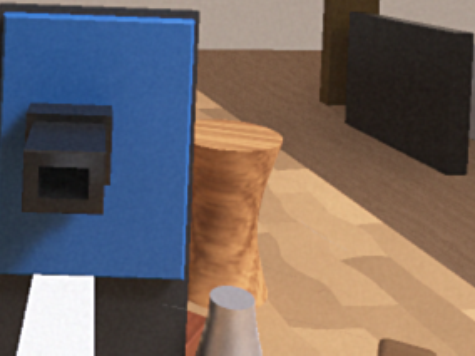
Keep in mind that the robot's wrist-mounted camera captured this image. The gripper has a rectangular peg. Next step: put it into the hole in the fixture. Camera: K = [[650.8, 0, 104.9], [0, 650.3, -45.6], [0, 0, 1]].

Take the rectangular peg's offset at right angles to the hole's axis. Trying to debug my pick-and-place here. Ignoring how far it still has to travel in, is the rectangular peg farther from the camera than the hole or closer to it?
Farther
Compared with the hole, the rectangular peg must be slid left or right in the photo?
Left
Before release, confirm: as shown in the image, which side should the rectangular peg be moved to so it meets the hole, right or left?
Left
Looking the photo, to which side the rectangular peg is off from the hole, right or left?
Right
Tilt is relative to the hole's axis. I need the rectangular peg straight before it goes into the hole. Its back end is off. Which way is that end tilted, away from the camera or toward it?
Toward the camera.
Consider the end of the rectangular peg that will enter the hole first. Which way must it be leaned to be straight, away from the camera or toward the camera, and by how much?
Toward the camera, 3.6°
